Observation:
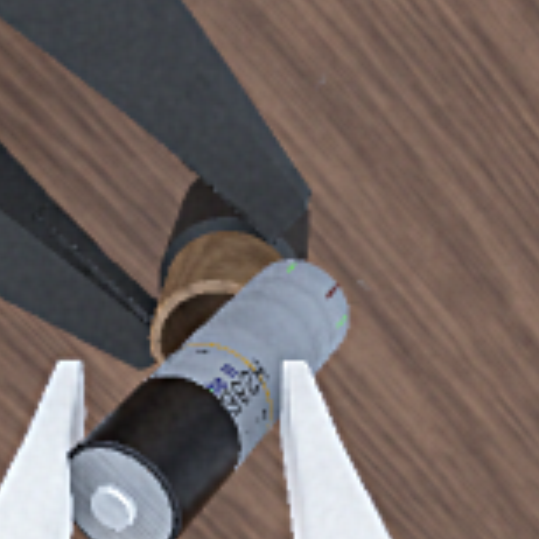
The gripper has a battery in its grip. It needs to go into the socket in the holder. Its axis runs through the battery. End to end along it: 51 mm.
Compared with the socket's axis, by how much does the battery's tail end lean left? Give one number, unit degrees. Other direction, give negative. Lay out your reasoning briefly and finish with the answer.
Tip at (299, 308)
50 mm back along its center line: (116, 503)
If it were straight, that would be at (274, 537)
The difference has a component of 163.1 px left
At about 9.95 px/mm, that's 163.1 / 9.95 = 16.4 mm
Its tail end leans asin(16.4 / 50) = 19° that way, so its tip points right
=> 19
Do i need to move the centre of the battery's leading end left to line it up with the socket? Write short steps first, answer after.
Tip at (299, 308), socket at (217, 344)
Gap along the axis ≈ 3.5 mm
Pushed straight in, it lands at (300, 296)
Its miss has a component of 74.2 px right
Scale that way ≈ 7.25 px/mm
Offset = 74.2 / 7.25 = 10.2 mm
=> Yes
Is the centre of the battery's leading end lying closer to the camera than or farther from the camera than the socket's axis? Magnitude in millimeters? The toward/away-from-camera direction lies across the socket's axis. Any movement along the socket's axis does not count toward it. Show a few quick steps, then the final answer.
Tip at (299, 308), socket at (217, 344)
Gap along the axis ≈ 3.5 mm
Pushed straight in, it lands at (300, 296)
Its miss has a component of 60.8 px closer to the camera
Scale that way ≈ 6.4 px/mm
Offset = 60.8 / 6.4 = 9.5 mm
=> 9.5 mm closer
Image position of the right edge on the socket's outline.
(275, 353)
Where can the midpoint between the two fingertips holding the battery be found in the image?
(182, 389)
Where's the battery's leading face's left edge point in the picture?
(251, 291)
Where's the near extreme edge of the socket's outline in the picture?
(225, 292)
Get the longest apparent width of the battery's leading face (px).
107
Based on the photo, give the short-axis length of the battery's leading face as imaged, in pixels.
89
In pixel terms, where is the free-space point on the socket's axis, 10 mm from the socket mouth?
(210, 380)
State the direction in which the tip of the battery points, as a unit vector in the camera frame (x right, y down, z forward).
[0.45, -0.46, 0.77]
